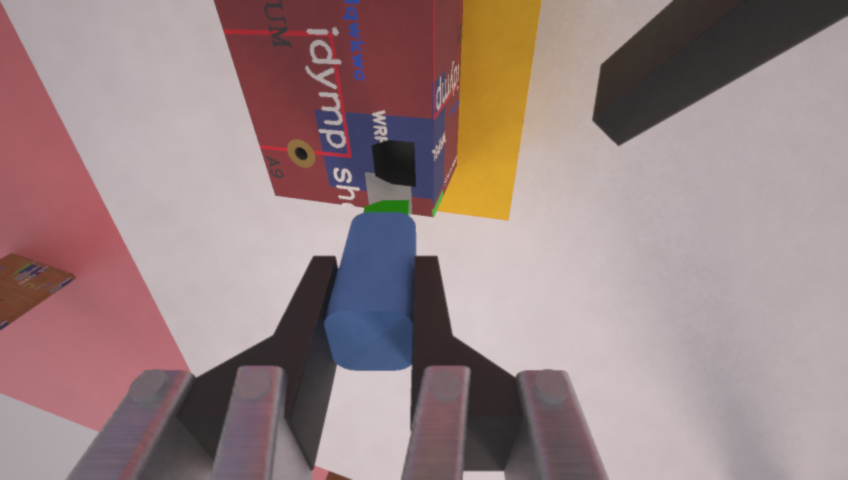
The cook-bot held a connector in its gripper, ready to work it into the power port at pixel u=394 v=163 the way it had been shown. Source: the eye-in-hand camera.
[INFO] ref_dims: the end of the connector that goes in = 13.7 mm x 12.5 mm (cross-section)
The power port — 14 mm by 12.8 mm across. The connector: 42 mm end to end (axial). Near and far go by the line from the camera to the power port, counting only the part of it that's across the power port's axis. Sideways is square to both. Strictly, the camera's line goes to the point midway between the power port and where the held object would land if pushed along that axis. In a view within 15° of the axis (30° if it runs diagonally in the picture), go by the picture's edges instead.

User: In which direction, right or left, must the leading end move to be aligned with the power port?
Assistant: left
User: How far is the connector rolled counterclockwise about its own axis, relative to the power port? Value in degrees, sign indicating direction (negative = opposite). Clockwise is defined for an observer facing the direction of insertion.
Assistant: -1
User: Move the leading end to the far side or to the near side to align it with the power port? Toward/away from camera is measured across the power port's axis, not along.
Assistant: near side
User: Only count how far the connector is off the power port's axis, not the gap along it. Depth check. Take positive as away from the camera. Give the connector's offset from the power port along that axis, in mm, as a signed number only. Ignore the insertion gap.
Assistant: +11.0
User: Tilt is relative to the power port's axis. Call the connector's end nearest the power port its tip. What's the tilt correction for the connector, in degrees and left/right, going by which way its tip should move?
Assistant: 13° right
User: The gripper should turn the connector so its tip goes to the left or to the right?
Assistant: So the tip goes to the right.
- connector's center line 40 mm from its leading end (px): (372, 333)
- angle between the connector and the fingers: 0°
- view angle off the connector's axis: 36°
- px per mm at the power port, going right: 3.5
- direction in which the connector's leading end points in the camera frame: [0.00, -0.62, 0.78]
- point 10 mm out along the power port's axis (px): (381, 179)
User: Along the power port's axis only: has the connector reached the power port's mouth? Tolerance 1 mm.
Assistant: no
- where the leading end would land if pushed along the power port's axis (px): (398, 202)
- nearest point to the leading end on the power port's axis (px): (382, 178)
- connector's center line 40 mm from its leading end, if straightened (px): (322, 327)
